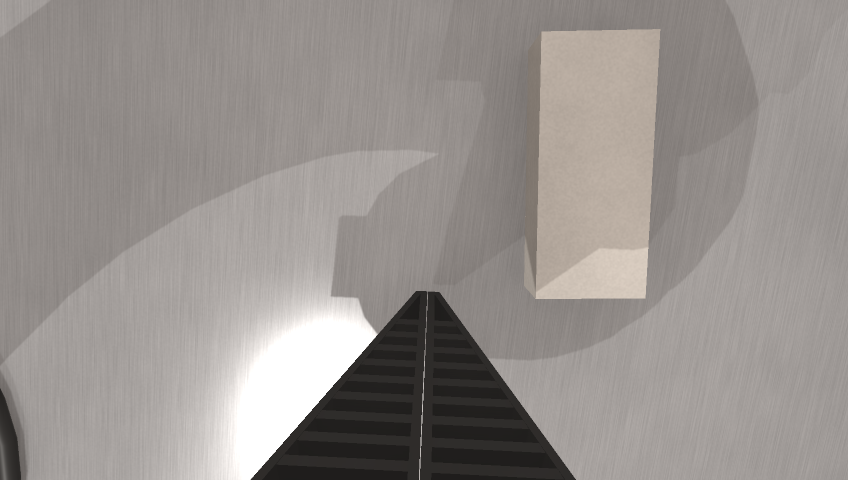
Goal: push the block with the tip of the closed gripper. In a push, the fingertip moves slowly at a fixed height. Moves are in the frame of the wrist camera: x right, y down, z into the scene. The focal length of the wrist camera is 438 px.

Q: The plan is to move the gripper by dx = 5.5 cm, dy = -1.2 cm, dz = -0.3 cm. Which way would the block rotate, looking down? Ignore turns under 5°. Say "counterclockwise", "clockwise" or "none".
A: counterclockwise

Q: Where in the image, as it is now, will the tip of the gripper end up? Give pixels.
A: [625, 266]

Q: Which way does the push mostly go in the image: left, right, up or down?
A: right

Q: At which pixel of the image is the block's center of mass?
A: [585, 170]
